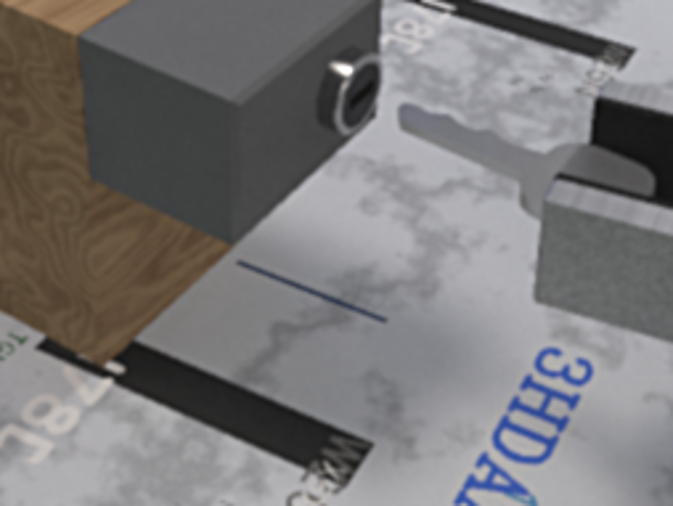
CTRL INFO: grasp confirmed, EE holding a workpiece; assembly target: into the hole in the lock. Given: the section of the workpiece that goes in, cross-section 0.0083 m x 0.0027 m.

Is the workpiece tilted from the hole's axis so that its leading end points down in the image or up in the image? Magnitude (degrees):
Up, 1°
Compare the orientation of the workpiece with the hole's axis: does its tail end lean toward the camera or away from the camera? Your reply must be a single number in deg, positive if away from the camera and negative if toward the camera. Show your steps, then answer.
Leading end at [400, 110]
30 mm back along its center line: [525, 163]
If it were straight, that would be at [531, 163]
The difference has a component of 5.1 px toward the camera
At about 1.58 px/mm, that's 5.1 / 1.58 = 3.2 mm
Its tail end leans asin(3.2 / 30) = 6° that way, so its leading end points away from the camera
So: -6
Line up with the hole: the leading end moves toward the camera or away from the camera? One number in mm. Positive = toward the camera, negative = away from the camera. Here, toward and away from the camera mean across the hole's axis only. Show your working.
Leading end at [400, 110], hole at [361, 95]
Gap along the axis ≈ 6.9 mm
Pushed straight in, it lands at [372, 98]
Its miss has a component of 11.5 px away from the camera
Scale that way ≈ 2.06 px/mm
Offset = 11.5 / 2.06 = 5.6 mm
So: 5.6
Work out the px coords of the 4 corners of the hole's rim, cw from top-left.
[349, 99], [373, 78], [372, 91], [349, 111]
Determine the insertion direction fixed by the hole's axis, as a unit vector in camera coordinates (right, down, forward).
[-0.86, -0.31, 0.40]
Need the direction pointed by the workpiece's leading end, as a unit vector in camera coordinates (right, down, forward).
[-0.81, -0.30, 0.50]
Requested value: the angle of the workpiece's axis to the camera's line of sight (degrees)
61°
